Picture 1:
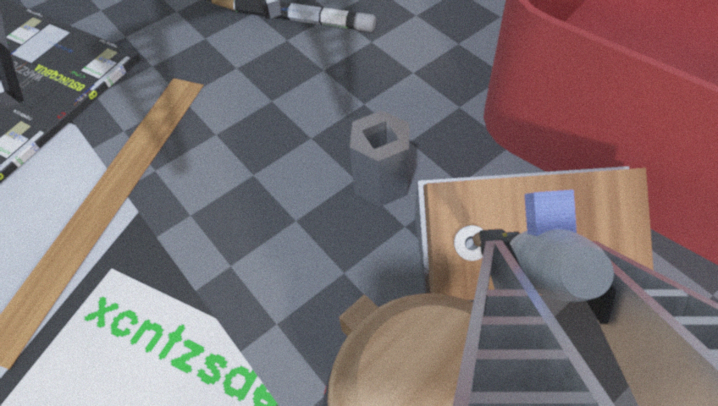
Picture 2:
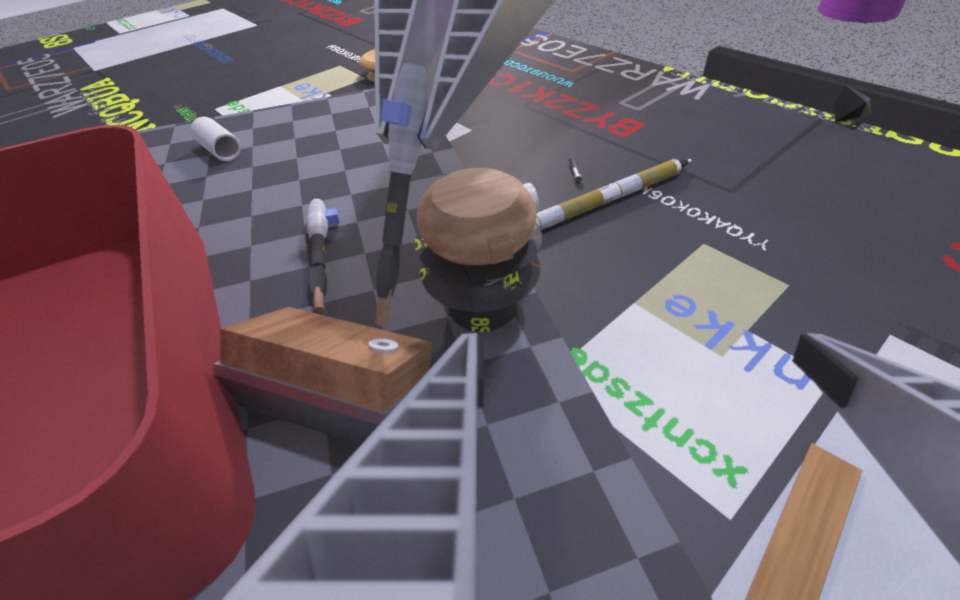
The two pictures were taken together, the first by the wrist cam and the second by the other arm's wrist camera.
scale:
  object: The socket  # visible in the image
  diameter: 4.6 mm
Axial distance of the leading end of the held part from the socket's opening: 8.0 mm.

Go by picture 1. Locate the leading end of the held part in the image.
(479, 239)

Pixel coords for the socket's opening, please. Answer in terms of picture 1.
(472, 243)

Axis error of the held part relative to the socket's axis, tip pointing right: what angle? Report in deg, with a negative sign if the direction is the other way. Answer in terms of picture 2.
-2

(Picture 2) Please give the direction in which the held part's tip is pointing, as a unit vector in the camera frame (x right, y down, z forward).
[-0.17, 0.95, 0.26]

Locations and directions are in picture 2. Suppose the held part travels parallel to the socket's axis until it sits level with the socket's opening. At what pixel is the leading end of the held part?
(379, 344)

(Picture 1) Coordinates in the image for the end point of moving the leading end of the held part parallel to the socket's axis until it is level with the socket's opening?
(474, 237)

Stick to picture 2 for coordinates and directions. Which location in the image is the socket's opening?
(383, 344)

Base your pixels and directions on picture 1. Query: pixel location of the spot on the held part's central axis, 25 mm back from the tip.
(496, 244)

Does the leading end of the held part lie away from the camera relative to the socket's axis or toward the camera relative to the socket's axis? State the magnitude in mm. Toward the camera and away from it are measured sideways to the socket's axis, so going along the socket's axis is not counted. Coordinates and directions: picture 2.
1.1 mm toward

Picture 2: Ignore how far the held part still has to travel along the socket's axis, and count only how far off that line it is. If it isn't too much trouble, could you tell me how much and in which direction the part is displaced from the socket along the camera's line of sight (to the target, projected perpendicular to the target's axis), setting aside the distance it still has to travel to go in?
1.1 mm toward the camera

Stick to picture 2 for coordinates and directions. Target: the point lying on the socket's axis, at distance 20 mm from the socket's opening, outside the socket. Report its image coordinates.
(388, 291)

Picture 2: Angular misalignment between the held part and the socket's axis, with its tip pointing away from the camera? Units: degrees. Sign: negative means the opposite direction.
1

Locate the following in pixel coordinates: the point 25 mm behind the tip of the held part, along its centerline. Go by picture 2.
(390, 256)

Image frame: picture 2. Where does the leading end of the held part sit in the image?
(381, 324)

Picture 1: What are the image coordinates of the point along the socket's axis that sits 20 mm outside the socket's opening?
(486, 247)

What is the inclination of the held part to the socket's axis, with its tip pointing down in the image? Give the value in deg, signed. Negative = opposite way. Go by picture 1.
0
